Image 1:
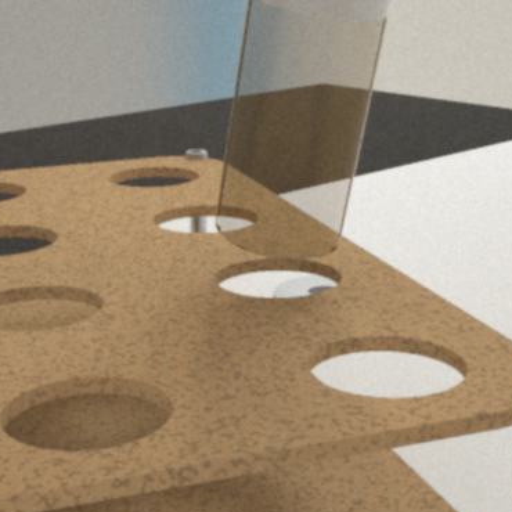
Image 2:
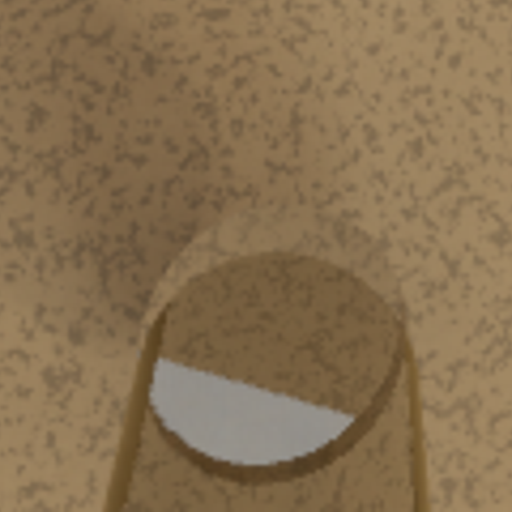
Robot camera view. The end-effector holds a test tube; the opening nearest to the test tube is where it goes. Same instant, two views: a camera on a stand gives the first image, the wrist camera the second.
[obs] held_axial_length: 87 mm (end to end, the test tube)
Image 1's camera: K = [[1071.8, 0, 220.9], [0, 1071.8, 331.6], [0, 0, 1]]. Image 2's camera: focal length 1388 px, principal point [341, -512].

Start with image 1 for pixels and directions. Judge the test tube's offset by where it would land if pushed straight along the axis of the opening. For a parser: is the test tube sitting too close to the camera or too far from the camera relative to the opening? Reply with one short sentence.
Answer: It is too close to the camera.
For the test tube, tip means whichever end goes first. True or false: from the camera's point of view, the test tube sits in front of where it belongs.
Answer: True
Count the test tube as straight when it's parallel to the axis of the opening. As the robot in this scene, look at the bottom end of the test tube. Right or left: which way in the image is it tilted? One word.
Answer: left
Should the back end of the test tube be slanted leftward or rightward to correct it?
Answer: It should be slanted leftward.
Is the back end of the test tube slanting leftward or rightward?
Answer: It slants rightward.
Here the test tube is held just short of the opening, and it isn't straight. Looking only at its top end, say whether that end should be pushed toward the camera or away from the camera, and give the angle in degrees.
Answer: Away from the camera, 6°
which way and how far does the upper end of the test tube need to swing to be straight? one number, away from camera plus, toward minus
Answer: +6°
